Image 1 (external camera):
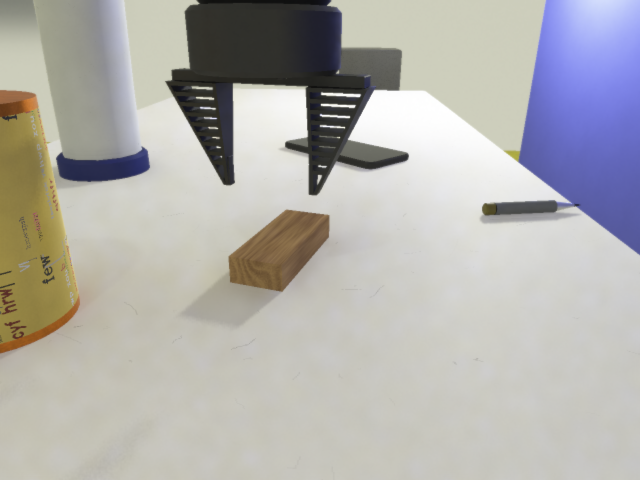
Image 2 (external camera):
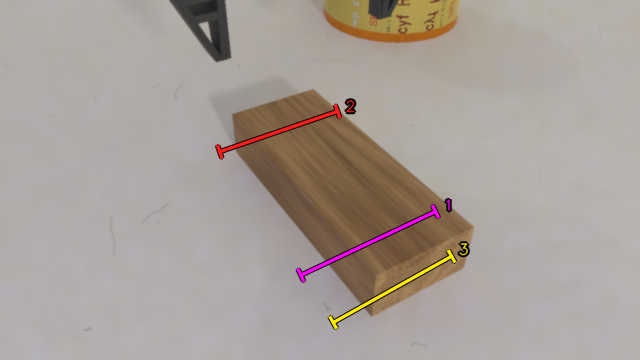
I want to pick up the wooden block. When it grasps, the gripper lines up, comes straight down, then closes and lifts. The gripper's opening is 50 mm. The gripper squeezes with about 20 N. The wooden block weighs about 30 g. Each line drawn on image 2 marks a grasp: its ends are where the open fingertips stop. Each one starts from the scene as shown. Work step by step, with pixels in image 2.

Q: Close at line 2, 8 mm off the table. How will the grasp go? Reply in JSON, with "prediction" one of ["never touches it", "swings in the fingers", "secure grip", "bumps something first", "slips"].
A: Open fingertips: (219, 151) and (337, 111)
Way in: clear.
The fingers overlap it by 9 mm from their tips.
Width at the pads: 33 mm
Once gripped, the pads press on it head-on.
Weight: about 30 g
Center of mass: (337, 184), 38 mm horizontally from the middle of where it's gripped
The pads can hold that.
Answer: {"prediction": "secure grip"}

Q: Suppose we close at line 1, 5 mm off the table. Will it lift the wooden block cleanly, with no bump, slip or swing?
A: Open fingertips: (300, 275) and (435, 211)
Way in: clear.
The fingers overlap it by 12 mm from their tips.
Width at the pads: 33 mm
Once gripped, the pads press on it head-on.
Weight: about 30 g
Center of mass: (337, 184), 24 mm horizontally from the middle of where it's gripped
The pads can hold that.
Answer: Yes.
